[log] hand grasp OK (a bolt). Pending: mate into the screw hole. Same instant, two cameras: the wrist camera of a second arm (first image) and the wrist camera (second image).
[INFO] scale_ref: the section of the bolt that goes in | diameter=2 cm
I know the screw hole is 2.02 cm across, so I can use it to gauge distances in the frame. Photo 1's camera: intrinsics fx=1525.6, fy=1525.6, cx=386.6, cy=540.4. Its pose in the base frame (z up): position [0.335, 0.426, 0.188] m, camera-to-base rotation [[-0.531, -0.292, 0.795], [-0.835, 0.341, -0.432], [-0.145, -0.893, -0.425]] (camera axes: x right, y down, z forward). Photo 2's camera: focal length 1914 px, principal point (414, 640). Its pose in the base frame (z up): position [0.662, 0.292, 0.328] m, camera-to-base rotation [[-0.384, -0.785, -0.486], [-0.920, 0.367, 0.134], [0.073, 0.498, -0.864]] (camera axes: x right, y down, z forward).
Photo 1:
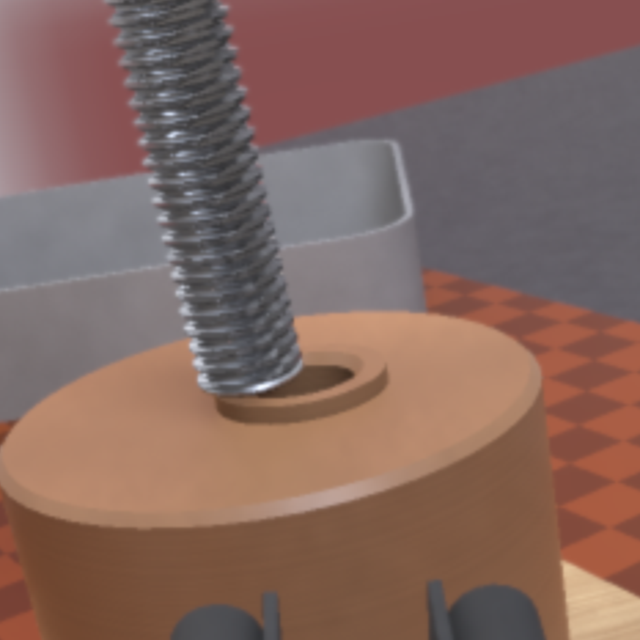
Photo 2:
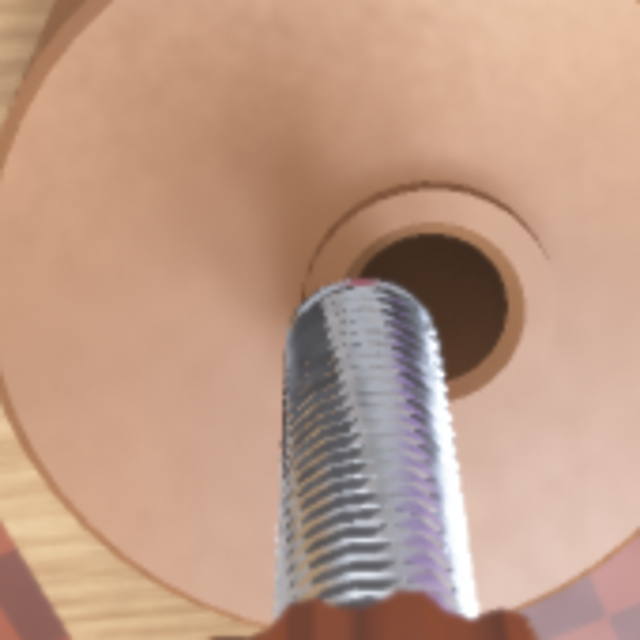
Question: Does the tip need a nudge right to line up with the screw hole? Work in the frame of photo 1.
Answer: Yes
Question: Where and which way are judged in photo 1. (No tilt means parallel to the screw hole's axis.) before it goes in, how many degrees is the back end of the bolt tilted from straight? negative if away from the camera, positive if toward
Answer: +2°
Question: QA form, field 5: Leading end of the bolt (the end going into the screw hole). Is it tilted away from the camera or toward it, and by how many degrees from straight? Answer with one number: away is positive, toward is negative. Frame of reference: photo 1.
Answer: 2°
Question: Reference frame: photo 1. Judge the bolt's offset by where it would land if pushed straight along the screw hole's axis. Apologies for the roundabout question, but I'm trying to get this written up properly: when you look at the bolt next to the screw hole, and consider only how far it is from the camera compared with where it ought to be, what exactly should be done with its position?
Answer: Move it farther from the camera
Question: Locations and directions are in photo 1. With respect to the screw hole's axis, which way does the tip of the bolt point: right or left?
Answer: Right
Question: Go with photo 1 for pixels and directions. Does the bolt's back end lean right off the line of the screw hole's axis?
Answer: No
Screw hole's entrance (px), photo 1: (299, 373)
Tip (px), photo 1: (251, 377)
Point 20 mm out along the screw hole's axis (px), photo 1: (280, 268)
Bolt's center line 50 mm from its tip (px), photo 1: (188, 100)
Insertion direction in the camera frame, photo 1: [0.15, 0.89, 0.43]
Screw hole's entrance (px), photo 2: (430, 315)
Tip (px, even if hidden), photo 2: (362, 347)
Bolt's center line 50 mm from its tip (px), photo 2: (371, 542)
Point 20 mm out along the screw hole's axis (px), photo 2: (443, 375)
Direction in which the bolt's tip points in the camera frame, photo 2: [-0.04, -0.54, 0.84]
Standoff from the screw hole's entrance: 2 mm
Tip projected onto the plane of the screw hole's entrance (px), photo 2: (361, 341)
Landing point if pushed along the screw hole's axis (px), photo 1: (254, 388)
